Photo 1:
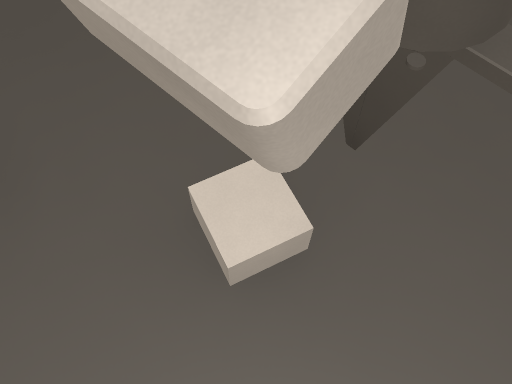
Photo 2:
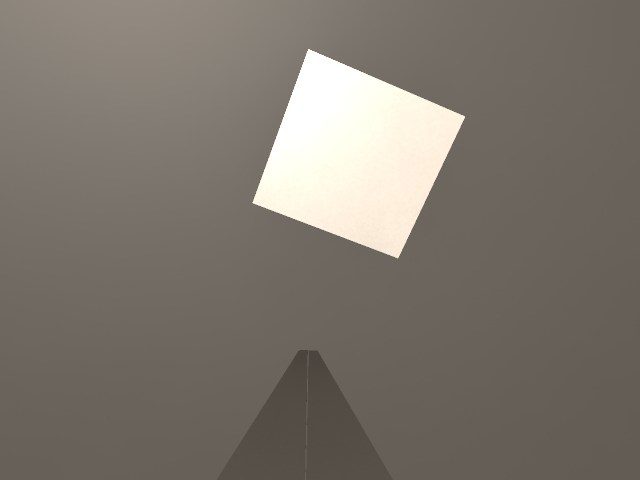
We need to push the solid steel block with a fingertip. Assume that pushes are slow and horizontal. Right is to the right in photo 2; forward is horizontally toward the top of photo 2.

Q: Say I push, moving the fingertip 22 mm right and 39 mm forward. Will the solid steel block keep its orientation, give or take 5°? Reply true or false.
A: false

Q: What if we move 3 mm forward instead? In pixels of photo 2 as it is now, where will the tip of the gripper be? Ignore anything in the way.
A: (307, 346)

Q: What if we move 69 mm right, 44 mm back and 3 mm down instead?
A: (533, 475)
